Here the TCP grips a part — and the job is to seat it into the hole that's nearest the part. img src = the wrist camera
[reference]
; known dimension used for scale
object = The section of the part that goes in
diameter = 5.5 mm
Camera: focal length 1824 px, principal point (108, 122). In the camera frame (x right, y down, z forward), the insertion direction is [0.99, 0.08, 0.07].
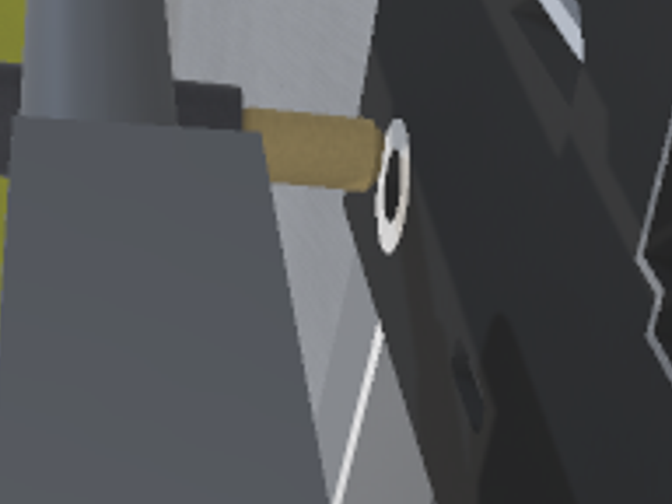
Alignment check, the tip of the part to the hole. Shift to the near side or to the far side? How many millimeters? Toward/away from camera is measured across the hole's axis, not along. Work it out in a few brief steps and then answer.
Tip at (377, 156), hole at (392, 185)
Gap along the axis ≈ 1.5 mm
Pushed straight in, it lands at (398, 157)
Its miss has a component of 3.0 px to the near side
Scale that way ≈ 2.99 px/mm
Offset = 3.0 / 2.99 = 1.0 mm
Answer: Far side, 1.0 mm
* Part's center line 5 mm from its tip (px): (312, 149)
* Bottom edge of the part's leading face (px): (375, 181)
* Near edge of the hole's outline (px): (401, 186)
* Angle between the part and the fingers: 89 degrees
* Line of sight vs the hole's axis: 77 degrees
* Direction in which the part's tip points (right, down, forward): [0.99, 0.10, 0.08]
